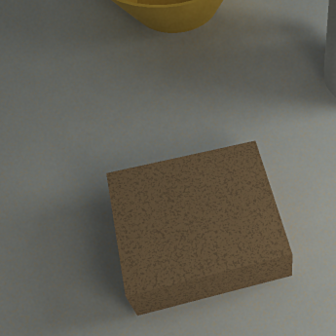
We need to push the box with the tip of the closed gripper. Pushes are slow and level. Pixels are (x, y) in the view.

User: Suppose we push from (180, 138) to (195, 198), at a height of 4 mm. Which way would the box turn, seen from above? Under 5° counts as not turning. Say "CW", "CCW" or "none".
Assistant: none

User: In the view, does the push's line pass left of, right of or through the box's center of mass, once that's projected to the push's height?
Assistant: Through it

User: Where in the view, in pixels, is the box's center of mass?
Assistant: (199, 224)
